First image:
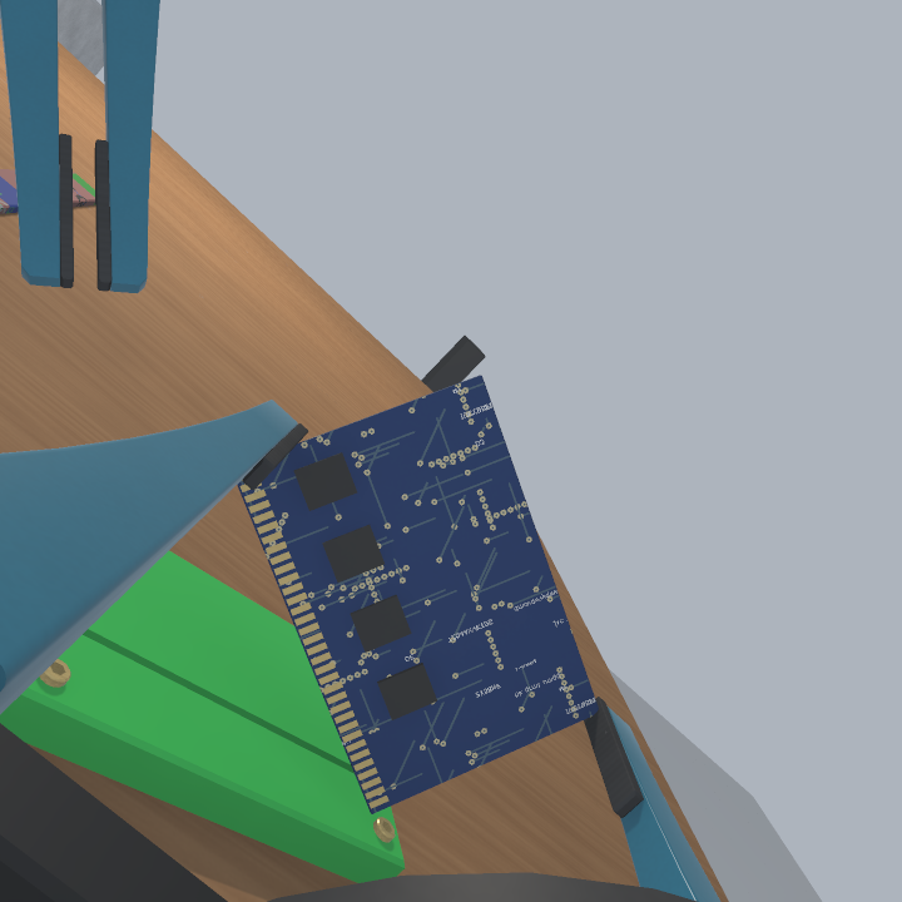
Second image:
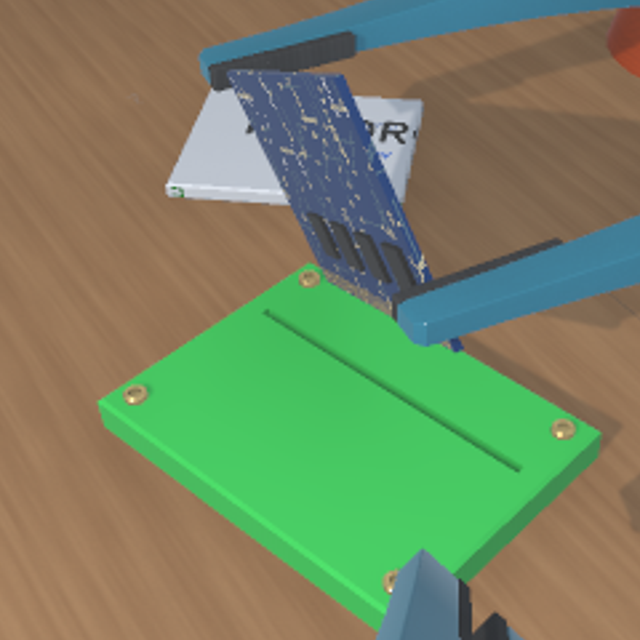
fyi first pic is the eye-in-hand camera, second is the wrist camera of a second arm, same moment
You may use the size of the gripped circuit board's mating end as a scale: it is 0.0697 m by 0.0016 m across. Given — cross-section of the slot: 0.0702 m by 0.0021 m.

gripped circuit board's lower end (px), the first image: (303, 646)
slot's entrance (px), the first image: (235, 708)
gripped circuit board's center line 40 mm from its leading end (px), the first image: (504, 563)
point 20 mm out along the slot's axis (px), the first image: (307, 636)
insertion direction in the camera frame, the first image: [-0.69, 0.71, 0.13]
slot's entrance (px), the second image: (384, 385)
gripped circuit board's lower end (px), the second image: (386, 311)
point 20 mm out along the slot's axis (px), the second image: (381, 309)
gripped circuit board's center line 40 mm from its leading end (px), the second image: (294, 114)
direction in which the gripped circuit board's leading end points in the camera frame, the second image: [0.37, 0.82, 0.44]
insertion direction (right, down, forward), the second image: [-0.02, 0.69, 0.73]
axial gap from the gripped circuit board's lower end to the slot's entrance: 18.6 mm
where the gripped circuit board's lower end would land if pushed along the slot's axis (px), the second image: (389, 381)
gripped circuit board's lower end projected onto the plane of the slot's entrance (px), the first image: (235, 714)

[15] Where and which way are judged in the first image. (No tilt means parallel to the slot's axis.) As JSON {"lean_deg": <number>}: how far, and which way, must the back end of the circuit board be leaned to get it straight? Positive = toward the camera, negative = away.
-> {"lean_deg": 17}

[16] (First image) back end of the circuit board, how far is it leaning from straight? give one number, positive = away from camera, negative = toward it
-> +17°

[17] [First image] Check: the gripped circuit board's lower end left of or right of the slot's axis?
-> right

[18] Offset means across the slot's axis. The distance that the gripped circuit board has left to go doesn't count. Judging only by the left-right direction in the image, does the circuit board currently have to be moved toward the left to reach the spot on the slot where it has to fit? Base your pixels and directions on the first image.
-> Yes

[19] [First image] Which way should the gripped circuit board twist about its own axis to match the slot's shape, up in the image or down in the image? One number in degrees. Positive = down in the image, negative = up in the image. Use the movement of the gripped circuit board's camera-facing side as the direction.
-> 20

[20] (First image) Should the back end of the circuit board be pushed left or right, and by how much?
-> Left, 24°

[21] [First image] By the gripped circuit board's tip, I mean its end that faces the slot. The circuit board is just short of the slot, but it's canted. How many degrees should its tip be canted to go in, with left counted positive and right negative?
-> -24°

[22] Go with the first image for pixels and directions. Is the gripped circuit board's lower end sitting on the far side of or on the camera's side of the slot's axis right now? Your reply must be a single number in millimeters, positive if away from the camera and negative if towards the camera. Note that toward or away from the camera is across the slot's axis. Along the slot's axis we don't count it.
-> -1.2

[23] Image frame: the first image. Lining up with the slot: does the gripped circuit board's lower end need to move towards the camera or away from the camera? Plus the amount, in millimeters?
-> away, 1.2 mm
